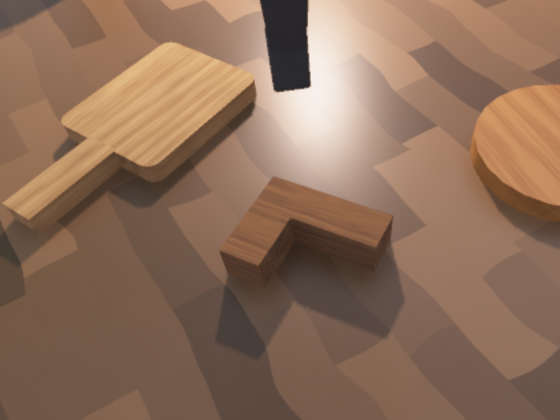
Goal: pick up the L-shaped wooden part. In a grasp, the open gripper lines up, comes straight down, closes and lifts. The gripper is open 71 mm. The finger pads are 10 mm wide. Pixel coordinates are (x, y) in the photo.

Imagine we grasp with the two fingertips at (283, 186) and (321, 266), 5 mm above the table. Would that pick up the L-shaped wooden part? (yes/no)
yes
